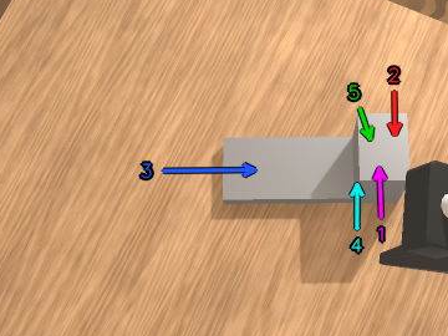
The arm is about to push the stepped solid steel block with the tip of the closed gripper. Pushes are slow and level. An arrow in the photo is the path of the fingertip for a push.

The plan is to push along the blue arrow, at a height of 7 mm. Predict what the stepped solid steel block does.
It slides along with almost no turn.
